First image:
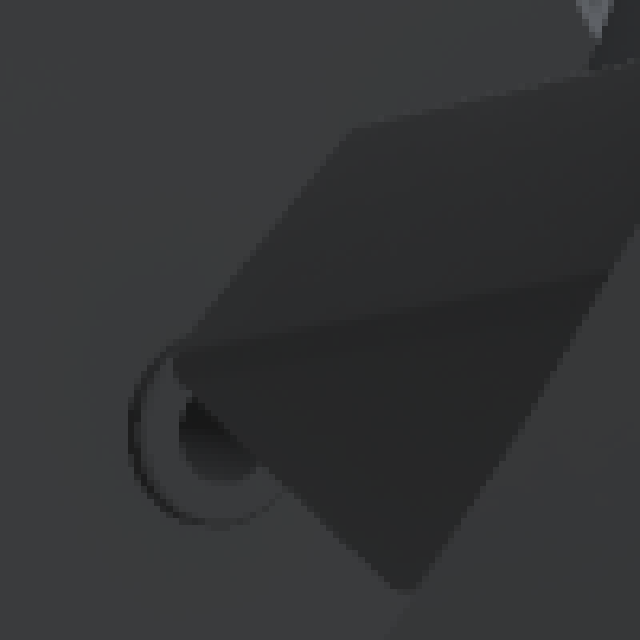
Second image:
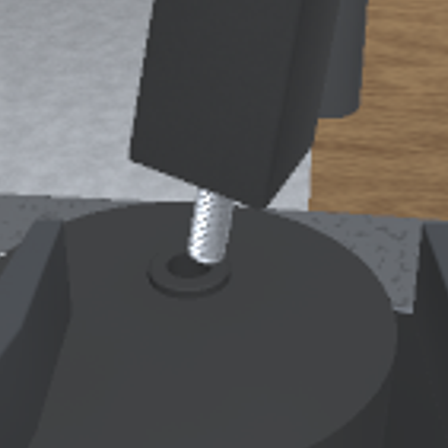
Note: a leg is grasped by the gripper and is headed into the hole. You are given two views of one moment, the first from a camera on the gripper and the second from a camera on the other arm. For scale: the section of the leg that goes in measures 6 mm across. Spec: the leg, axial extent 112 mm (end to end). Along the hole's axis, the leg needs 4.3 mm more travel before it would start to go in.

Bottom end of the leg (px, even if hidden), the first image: [238, 383]
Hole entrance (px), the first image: [225, 431]
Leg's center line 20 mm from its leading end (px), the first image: [387, 357]
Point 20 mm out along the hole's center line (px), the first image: [397, 458]
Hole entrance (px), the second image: [189, 265]
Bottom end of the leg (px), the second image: [206, 252]
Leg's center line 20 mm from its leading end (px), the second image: [224, 147]
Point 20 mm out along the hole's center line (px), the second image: [186, 155]
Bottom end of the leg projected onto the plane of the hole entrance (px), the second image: [206, 275]
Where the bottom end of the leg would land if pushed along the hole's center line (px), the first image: [204, 378]
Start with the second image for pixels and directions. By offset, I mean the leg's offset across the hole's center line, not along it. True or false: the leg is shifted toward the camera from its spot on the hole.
True
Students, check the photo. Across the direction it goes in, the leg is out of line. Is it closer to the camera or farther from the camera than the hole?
Closer
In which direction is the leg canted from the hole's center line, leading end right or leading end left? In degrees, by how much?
8.2° left
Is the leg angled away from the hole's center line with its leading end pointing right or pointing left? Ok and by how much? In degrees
8.2° left
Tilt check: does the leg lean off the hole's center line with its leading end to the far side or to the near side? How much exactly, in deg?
6.8° to the far side
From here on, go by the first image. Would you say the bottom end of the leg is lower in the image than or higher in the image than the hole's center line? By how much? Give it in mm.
3.3 mm higher
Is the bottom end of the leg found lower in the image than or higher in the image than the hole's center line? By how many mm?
3.3 mm higher
